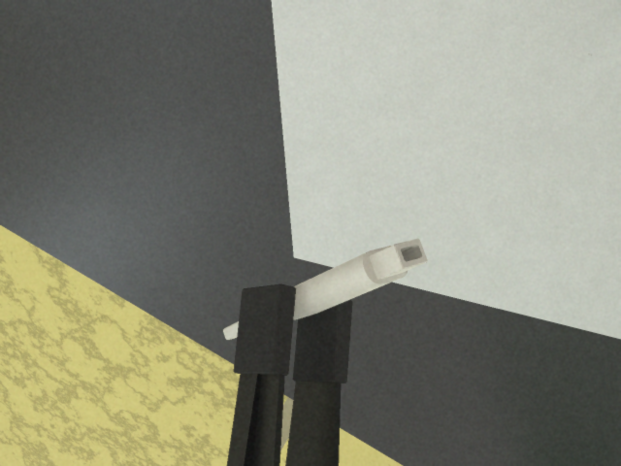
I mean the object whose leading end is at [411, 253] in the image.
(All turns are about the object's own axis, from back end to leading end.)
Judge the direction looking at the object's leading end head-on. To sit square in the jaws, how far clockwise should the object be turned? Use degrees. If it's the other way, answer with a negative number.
21

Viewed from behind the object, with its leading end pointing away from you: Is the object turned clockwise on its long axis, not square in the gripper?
yes

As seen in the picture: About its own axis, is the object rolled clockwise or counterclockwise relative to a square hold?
counterclockwise
